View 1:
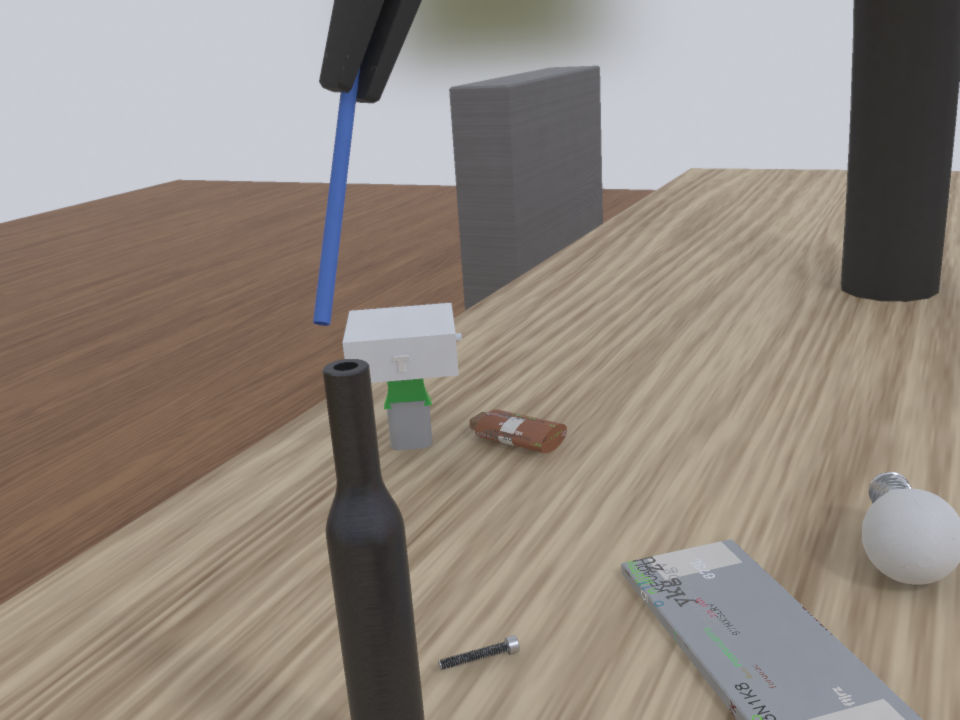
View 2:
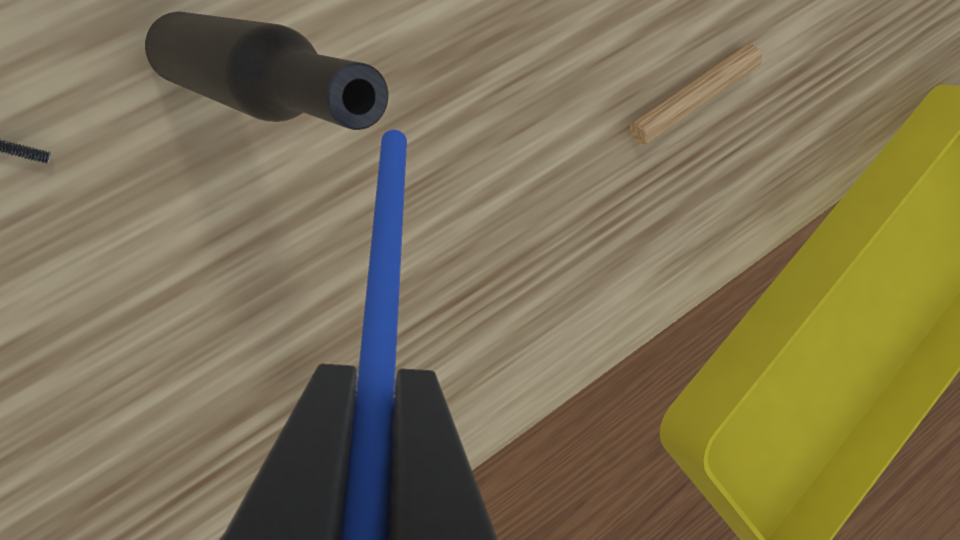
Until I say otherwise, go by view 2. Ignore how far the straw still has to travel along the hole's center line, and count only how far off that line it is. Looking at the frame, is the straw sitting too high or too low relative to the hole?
Too low

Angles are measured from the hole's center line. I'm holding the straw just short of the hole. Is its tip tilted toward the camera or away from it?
Away from the camera.

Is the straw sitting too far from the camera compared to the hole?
Yes

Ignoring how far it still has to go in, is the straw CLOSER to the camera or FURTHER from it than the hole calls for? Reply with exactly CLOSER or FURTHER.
FURTHER

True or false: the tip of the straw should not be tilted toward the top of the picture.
True
